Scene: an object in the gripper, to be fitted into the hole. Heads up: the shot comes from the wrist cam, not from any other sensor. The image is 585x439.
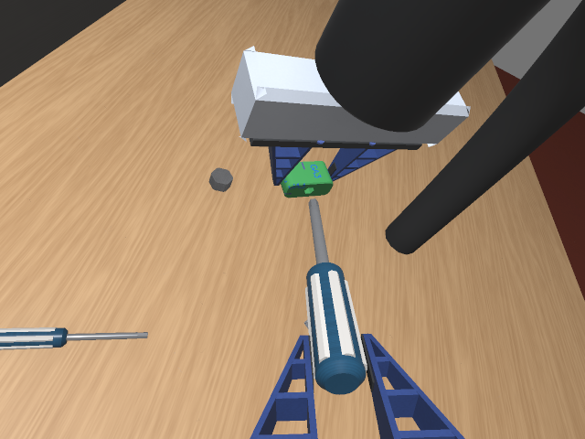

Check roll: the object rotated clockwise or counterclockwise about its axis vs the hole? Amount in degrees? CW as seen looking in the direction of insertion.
Unclear from this view: somewhere between 9 deg counterclockwise and 54 deg counterclockwise. A closer look or another angle would help.
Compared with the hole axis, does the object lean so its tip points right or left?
Right
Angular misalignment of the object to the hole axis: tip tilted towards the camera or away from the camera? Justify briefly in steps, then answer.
If it were straight, the object would be seen about 59° from end-on
It's seen about 29° from end-on
Its tail end leans 59 - 29 = 30° towards the camera, so its tip points away from the camera
Final answer: Away
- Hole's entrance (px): (309, 190)
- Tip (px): (313, 202)
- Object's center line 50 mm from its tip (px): (320, 246)
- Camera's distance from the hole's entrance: 24.8 cm
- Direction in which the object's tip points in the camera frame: [-0.03, -0.51, 0.86]
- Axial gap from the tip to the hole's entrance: 10.6 mm
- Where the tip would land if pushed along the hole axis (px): (308, 189)
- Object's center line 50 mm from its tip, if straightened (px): (338, 270)
